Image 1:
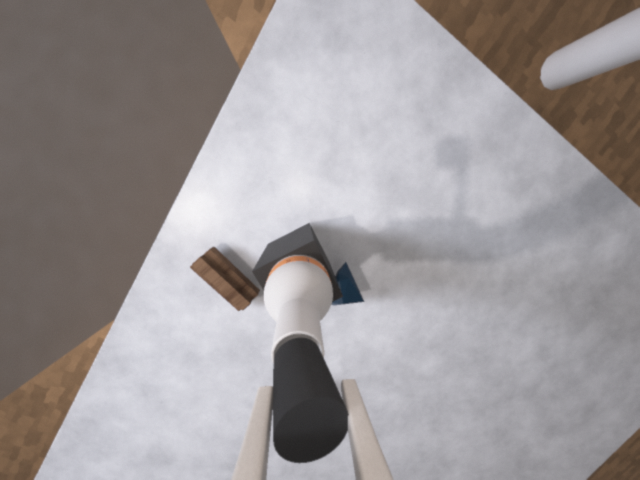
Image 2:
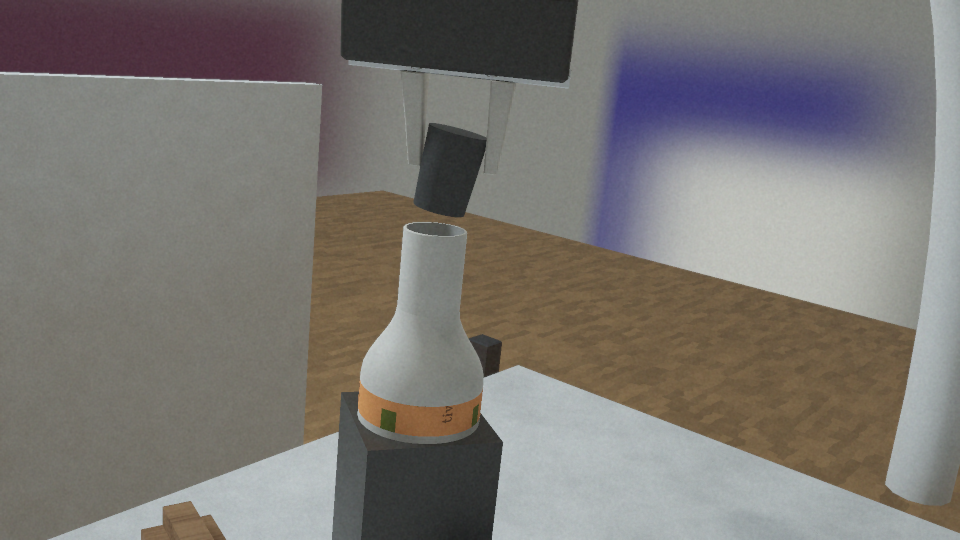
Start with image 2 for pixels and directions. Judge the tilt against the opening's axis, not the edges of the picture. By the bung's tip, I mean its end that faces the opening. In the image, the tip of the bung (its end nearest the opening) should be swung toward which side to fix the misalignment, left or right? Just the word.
right
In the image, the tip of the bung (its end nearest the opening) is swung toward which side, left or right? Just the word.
left
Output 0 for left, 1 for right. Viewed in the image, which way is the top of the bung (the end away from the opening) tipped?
1
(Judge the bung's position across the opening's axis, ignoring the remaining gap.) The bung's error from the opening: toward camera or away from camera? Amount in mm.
Away from camera, 5.1 mm.
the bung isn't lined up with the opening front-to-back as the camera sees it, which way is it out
back, away from the camera
